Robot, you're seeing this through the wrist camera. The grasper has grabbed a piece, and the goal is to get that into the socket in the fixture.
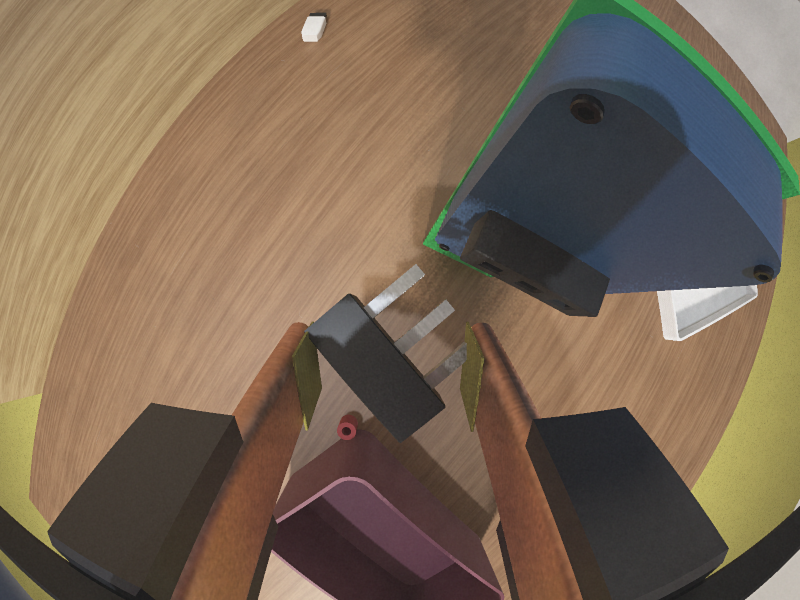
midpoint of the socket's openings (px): (528, 287)
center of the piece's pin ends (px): (449, 305)
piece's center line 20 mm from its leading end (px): (391, 354)
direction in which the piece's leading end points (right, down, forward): [0.77, -0.64, 0.03]
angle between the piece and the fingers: 75°
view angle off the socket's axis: 77°
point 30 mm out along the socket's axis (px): (485, 383)
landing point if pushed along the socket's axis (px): (471, 255)

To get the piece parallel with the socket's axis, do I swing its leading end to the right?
no

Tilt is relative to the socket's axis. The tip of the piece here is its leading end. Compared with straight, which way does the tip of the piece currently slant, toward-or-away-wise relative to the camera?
Away from the camera

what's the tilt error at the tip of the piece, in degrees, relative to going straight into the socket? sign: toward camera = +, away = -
-6°

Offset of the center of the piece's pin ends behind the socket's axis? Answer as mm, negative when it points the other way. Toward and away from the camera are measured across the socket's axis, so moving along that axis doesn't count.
-8.2

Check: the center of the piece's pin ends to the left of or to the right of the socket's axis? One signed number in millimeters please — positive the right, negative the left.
-18.1
